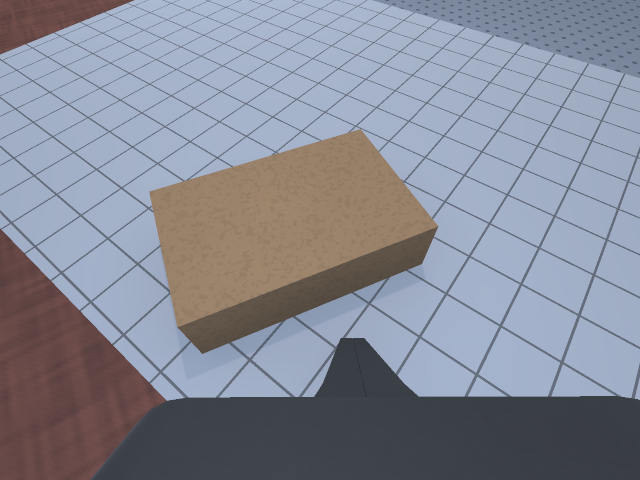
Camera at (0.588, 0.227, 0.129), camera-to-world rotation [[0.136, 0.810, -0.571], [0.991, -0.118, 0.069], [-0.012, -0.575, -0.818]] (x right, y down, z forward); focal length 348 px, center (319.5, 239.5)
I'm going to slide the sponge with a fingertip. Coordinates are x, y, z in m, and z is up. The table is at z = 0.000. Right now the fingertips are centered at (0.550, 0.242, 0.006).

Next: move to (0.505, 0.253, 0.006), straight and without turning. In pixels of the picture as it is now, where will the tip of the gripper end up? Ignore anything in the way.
(355, 242)

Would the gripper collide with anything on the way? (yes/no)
yes

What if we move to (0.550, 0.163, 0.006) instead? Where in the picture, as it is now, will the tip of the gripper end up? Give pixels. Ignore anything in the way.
(122, 380)

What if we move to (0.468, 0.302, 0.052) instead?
(468, 84)

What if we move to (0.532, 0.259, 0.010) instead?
(386, 290)
